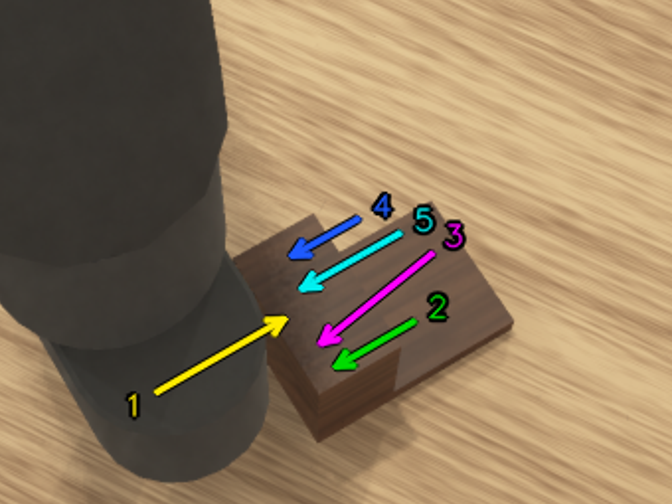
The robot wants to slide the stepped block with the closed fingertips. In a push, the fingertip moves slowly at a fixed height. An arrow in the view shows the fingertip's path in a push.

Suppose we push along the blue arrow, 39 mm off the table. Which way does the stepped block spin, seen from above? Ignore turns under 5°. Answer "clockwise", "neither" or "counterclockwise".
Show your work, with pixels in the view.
The push goes from (357, 219) to (292, 255).
In the view, it goes mostly left.
The center of mass is at (336, 324). Projected to the push's height, it's at (336, 310).
The push's line passes above the center of mass.
Pushing left, above the center of mass, turns it counterclockwise.
Answer: counterclockwise
